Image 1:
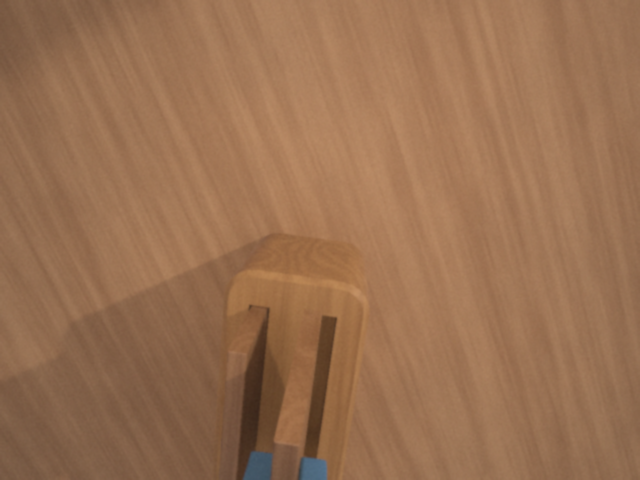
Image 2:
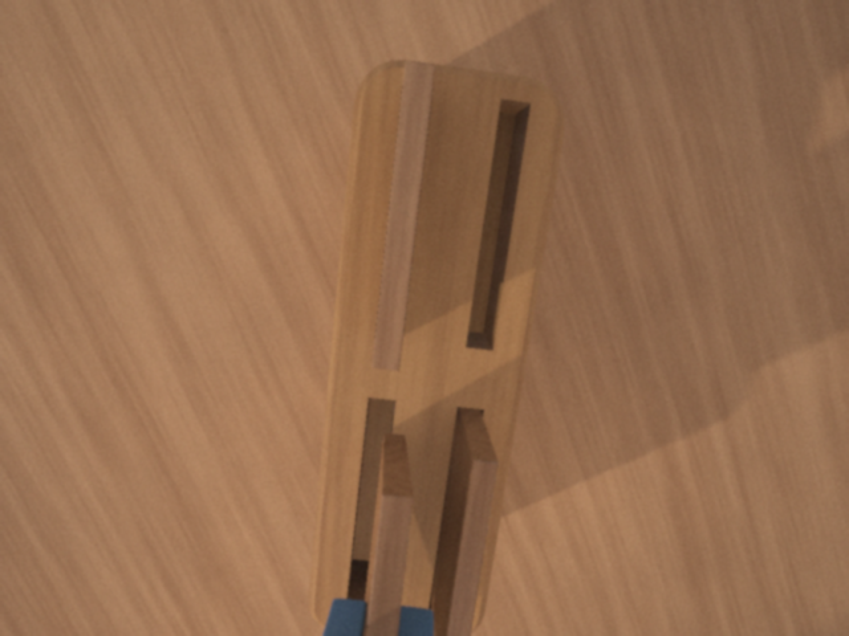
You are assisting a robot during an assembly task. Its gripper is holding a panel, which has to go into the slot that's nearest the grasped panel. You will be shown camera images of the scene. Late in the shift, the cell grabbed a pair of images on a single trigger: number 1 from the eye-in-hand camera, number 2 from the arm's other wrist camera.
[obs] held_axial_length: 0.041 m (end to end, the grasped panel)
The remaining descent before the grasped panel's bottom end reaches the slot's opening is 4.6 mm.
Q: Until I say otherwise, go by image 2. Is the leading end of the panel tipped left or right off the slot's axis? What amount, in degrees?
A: 1° left
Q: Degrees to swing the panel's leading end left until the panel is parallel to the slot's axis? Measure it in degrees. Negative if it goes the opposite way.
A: -1
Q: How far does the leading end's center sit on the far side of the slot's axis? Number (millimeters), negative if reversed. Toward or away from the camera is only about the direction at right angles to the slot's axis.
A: 6.6
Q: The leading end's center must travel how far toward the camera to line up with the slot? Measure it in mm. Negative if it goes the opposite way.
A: 6.6
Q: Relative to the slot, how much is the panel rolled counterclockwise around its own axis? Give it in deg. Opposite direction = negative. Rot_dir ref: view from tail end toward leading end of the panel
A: 0
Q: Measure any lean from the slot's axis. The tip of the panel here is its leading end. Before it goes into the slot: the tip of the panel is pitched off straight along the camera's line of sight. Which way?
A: Away from the lens
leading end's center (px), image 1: (305, 380)
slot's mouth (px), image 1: (316, 392)
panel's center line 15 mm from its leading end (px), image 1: (297, 423)
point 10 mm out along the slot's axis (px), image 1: (313, 414)
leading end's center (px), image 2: (382, 544)
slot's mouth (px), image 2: (370, 505)
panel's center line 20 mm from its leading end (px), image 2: (380, 590)
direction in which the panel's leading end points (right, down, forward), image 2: [-0.06, -0.03, 1.00]
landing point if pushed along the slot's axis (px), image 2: (382, 532)
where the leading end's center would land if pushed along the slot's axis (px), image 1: (306, 371)
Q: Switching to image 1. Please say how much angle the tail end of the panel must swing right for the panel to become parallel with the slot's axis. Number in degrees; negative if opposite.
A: 0
